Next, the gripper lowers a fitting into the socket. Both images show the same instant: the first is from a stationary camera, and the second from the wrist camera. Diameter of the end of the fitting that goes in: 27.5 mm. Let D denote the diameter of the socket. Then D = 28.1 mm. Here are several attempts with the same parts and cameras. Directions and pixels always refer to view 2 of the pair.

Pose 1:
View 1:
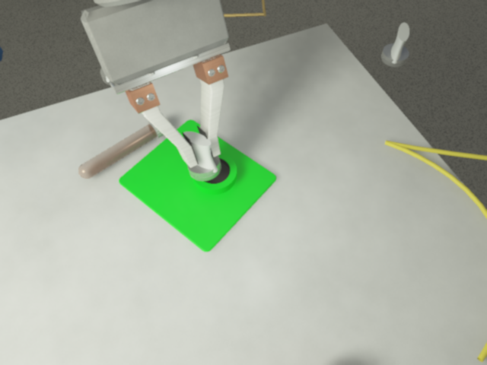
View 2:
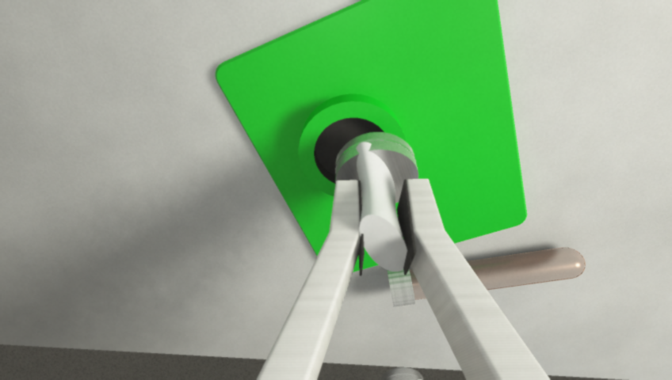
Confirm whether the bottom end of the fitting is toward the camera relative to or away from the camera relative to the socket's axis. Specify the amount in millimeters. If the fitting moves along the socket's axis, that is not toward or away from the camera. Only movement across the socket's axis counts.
away, 2 mm
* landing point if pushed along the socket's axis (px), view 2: [373, 155]

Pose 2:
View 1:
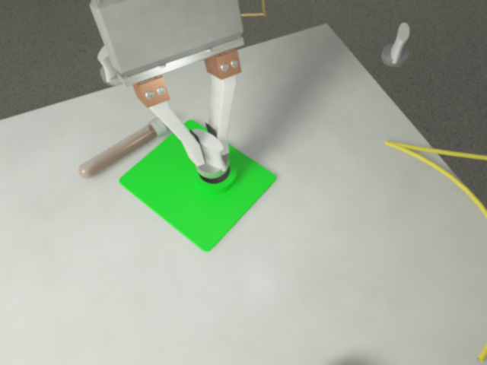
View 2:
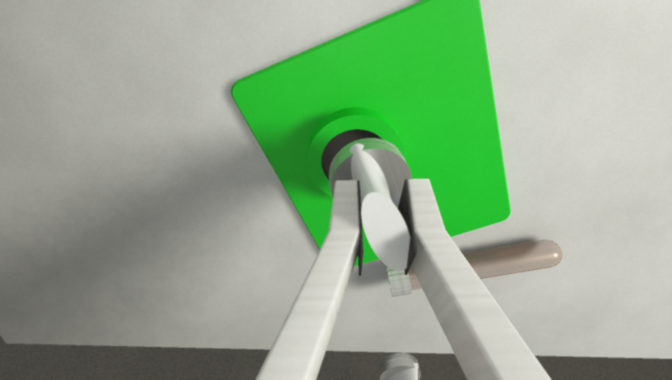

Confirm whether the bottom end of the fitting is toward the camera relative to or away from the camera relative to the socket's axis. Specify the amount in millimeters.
toward, 4 mm
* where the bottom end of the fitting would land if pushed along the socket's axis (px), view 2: [362, 151]

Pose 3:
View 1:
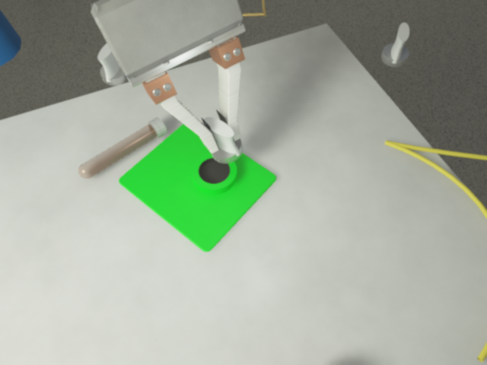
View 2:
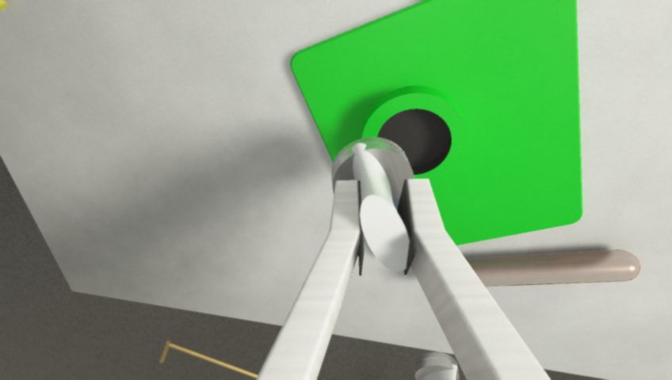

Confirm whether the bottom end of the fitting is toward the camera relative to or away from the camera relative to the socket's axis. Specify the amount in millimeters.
away, 3 mm
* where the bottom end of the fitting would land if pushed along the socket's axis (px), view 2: [371, 151]

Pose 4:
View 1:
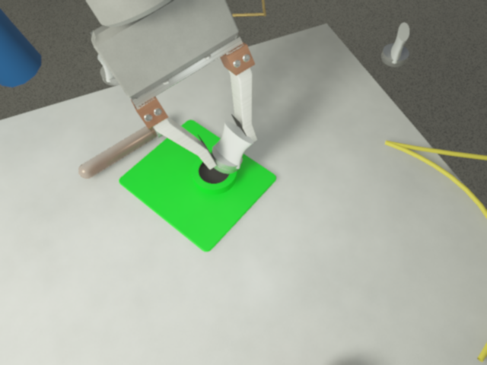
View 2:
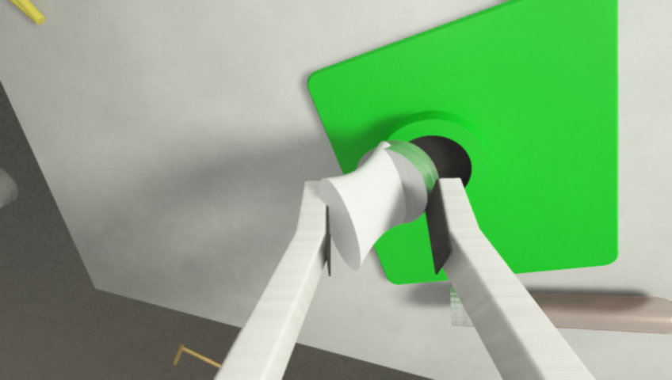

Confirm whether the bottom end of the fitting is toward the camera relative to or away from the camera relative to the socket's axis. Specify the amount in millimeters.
toward, 1 mm
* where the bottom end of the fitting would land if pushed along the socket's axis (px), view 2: [405, 167]
